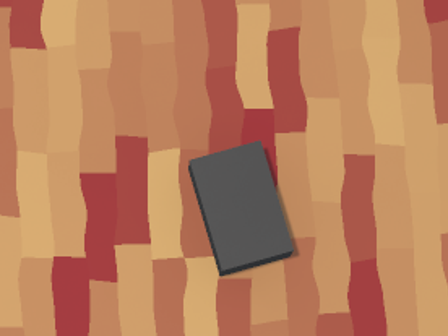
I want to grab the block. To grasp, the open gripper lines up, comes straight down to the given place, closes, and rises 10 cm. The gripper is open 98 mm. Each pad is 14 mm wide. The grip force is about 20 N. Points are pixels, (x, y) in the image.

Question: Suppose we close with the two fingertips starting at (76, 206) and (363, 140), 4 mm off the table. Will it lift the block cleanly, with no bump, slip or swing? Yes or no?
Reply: Yes
